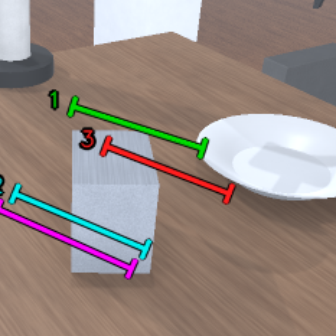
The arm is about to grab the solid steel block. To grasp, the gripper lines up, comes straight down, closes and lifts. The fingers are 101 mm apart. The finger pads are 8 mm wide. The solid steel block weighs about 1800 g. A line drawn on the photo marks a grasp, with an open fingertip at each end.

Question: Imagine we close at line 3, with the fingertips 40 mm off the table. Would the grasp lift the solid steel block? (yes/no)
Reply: no
